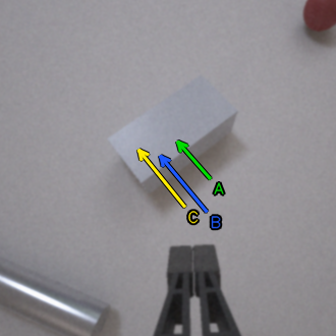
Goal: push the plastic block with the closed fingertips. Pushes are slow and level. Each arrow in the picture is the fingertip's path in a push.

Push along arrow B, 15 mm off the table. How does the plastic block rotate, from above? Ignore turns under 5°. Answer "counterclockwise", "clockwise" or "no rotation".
clockwise
